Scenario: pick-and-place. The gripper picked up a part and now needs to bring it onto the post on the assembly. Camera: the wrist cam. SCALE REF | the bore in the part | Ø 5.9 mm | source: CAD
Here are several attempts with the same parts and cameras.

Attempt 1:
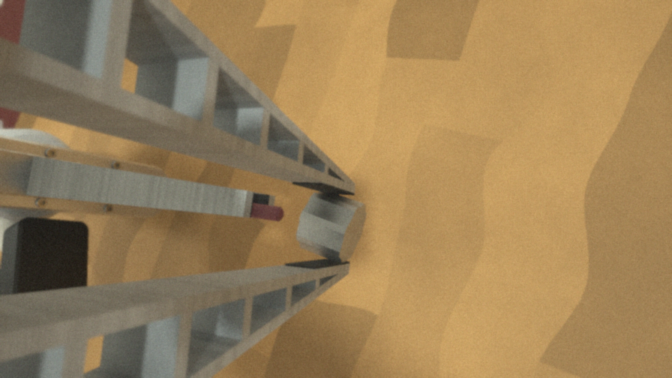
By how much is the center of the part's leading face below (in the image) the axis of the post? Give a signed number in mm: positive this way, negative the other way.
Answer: -0.1

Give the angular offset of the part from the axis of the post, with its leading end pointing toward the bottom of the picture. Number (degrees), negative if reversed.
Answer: -12

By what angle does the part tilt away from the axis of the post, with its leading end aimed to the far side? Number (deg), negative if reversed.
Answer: -3

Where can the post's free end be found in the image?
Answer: (281, 214)

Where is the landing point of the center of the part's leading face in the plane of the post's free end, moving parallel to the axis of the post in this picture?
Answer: (275, 213)

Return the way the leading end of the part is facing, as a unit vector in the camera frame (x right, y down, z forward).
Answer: [-0.89, -0.31, 0.33]

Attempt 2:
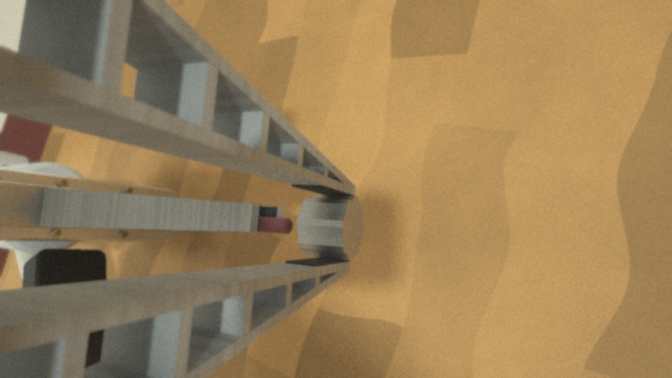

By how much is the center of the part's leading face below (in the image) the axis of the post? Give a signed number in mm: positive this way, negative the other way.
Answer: -0.8

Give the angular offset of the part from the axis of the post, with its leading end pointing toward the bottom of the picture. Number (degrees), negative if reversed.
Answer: -1

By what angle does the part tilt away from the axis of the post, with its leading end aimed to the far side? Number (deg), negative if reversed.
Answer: -3

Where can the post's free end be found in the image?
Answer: (290, 226)

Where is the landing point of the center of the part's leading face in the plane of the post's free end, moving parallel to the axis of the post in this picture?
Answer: (292, 224)

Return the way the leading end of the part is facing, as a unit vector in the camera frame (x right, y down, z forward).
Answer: [-0.93, -0.03, 0.38]

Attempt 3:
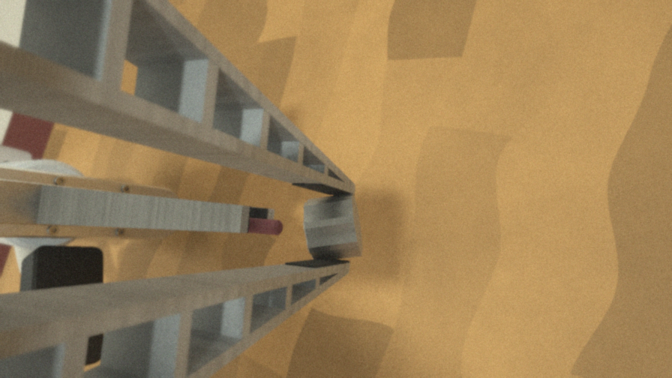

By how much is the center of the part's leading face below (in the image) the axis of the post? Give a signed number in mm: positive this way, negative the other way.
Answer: 0.0

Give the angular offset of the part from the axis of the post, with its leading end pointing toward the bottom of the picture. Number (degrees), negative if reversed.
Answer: 12

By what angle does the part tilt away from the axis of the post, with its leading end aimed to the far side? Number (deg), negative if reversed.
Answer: -16

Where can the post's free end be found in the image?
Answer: (280, 227)

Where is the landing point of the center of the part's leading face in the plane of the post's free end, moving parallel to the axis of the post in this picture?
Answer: (279, 227)

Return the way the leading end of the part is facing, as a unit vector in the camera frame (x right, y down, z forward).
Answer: [-0.98, 0.15, 0.13]

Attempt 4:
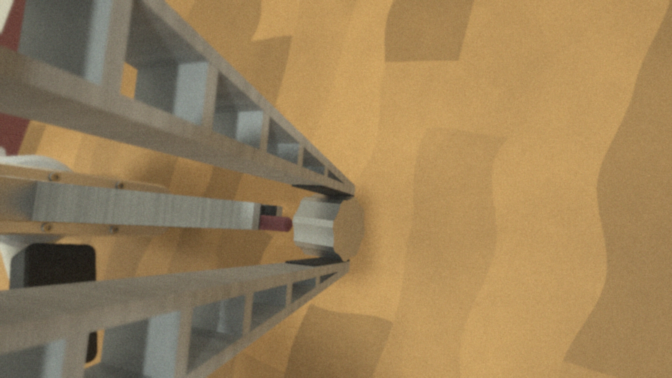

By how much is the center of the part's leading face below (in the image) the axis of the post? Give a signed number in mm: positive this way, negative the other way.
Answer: -0.9

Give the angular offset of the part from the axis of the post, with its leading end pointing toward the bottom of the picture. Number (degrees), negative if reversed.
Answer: -3

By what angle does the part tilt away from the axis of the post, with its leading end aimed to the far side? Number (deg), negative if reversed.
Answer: 10

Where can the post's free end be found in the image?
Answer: (290, 224)

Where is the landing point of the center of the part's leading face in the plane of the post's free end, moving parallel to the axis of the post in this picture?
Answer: (288, 222)

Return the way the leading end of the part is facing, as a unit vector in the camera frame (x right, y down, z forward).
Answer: [-0.84, -0.06, 0.54]

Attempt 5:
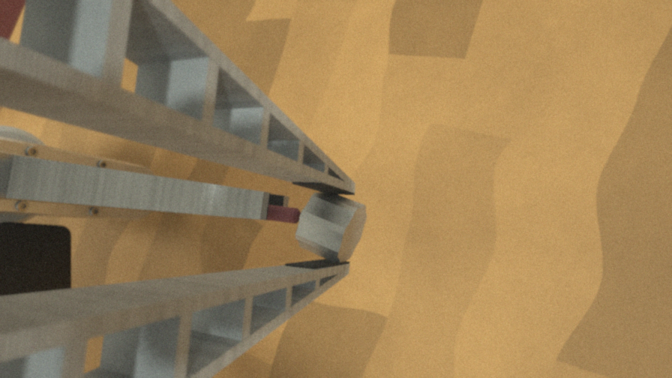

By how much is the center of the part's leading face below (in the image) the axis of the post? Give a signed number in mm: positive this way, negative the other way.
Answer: 0.1

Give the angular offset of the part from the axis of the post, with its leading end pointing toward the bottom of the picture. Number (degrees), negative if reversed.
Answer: -14

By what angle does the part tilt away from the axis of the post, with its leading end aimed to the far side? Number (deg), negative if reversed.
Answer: 3

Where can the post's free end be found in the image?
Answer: (298, 216)

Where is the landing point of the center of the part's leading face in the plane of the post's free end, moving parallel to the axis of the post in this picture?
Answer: (298, 216)

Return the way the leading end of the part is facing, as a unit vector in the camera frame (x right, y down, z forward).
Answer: [-0.88, -0.33, 0.35]

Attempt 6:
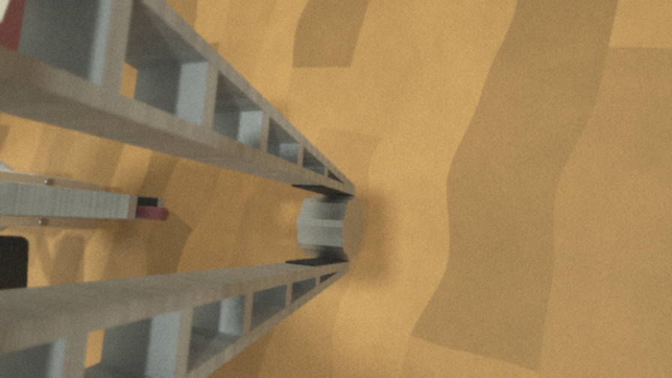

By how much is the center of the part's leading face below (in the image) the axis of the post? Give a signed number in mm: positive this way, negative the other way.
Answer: 0.0

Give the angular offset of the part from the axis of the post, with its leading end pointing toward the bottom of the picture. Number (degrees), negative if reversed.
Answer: 0

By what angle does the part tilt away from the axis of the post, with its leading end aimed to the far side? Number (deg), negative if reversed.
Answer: 0

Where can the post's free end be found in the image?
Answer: (165, 214)

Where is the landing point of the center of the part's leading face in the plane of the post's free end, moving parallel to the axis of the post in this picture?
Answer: (165, 214)

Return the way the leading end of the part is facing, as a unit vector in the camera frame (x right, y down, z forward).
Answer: [-0.93, -0.03, 0.38]
